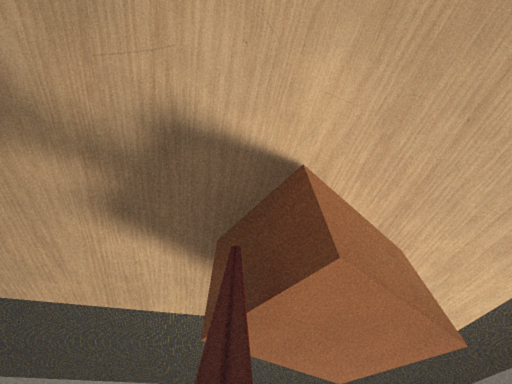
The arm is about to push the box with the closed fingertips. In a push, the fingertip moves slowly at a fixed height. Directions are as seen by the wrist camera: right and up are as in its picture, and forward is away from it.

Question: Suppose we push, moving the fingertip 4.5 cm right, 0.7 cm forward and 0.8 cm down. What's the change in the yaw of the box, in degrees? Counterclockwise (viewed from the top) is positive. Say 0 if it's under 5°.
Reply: -12
